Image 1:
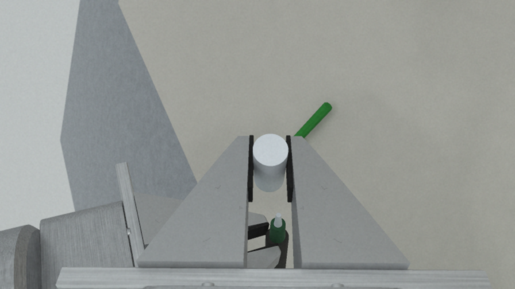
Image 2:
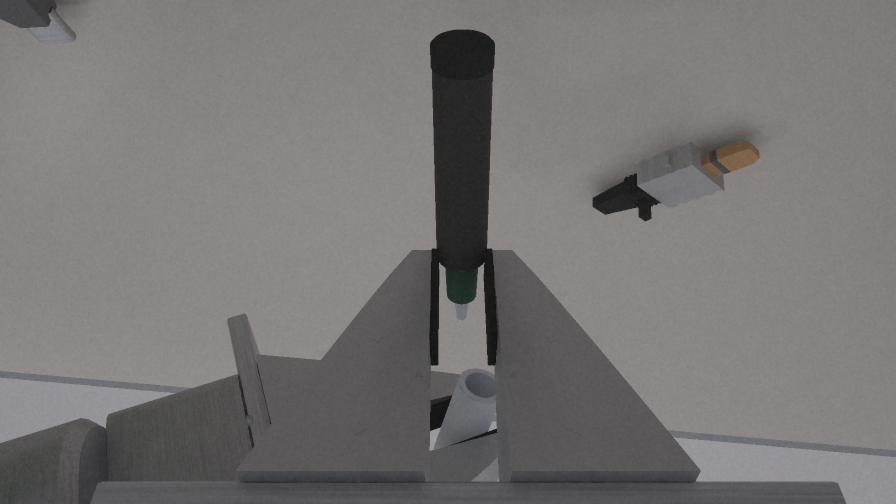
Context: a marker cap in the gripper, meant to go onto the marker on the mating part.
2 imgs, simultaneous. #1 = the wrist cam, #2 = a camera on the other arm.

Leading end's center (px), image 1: (269, 178)
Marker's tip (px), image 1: (278, 215)
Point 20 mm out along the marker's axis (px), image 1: (280, 189)
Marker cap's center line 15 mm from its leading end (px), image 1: (269, 164)
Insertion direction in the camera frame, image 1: [0.00, 0.66, 0.75]
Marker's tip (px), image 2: (461, 316)
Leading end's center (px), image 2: (481, 384)
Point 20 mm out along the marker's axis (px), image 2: (461, 370)
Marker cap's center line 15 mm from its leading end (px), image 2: (466, 423)
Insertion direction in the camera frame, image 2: [-0.01, -0.76, -0.65]
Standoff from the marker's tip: 22 mm
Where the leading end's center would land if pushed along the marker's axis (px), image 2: (483, 325)
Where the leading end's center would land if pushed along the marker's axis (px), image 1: (268, 207)
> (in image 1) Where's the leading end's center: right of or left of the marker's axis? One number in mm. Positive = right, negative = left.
-5
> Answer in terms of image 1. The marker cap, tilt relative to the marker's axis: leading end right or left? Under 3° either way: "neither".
neither
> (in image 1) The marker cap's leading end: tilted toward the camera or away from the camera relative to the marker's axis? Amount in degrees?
16° away
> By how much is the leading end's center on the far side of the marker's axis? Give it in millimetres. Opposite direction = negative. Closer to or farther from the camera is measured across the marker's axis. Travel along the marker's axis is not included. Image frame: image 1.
4
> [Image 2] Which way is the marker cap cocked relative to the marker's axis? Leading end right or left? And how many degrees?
15° right
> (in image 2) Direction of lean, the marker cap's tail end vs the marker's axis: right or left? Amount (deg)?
15° left
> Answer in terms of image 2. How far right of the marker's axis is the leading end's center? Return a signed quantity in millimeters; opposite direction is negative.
5
